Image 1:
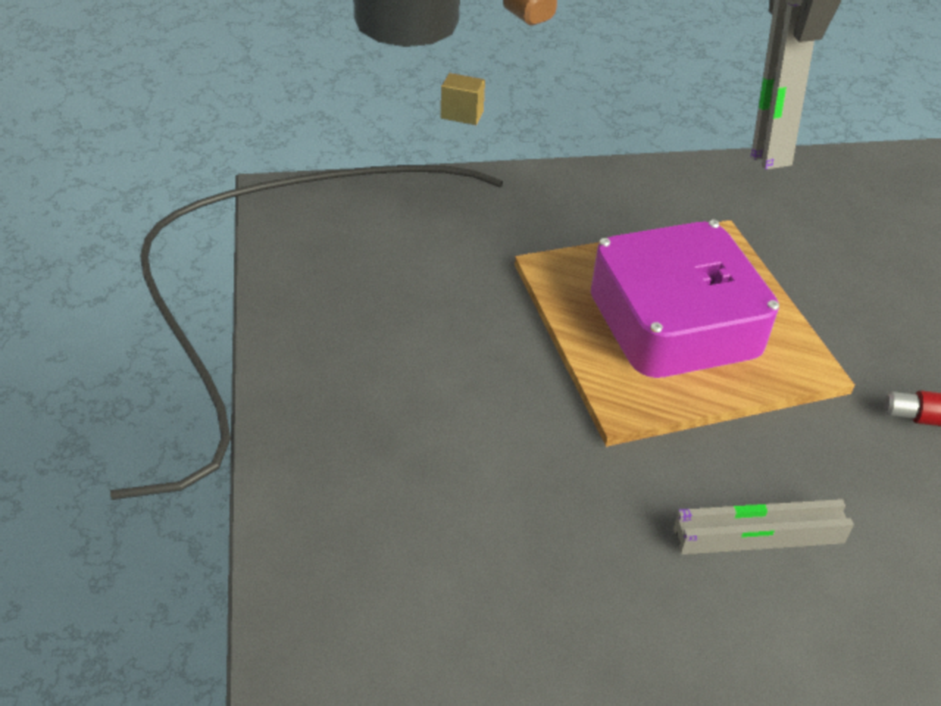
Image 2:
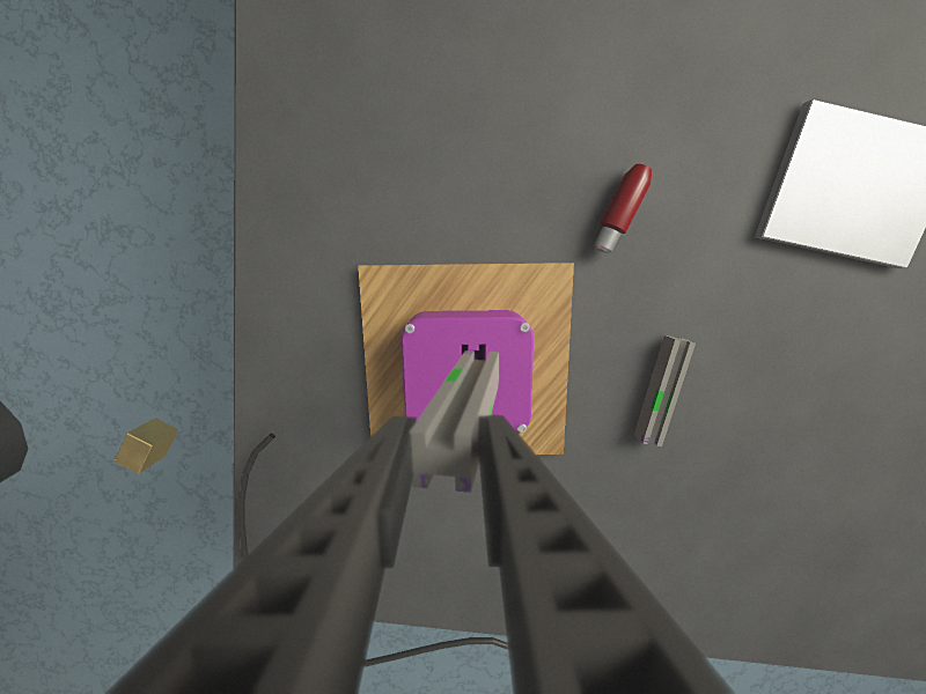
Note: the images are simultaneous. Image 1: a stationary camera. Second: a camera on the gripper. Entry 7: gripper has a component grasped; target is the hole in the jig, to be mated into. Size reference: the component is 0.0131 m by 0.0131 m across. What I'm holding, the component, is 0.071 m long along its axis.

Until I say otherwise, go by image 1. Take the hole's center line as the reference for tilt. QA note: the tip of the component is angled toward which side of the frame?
Right
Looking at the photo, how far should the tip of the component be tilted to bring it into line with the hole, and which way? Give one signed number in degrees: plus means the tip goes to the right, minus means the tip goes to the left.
-6.0°
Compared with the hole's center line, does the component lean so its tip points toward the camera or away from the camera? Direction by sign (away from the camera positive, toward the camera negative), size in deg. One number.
-8.1
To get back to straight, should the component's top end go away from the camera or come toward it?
Toward
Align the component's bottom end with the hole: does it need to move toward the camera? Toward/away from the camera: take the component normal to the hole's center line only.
Yes
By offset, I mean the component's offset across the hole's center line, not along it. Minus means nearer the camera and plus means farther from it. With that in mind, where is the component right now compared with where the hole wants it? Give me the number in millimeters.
+6.2 mm
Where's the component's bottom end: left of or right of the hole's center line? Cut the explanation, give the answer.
Right
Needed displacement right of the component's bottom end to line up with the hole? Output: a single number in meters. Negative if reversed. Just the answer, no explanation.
-0.0110
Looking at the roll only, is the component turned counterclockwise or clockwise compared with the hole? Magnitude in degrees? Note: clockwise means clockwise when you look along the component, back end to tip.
0.0 degrees
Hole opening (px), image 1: x=714, y=273
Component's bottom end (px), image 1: x=771, y=161
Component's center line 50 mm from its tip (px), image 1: x=789, y=50
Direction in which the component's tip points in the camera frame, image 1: [0.01, 0.81, 0.58]
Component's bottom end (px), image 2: x=481, y=367
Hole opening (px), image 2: x=473, y=356
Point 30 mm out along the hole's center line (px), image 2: x=475, y=372
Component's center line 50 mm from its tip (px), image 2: x=458, y=421
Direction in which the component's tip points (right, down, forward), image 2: [0.17, -0.23, 0.96]
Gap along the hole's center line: 0.0643 m
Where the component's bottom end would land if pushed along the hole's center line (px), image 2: x=475, y=334
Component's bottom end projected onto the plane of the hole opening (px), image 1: x=739, y=271
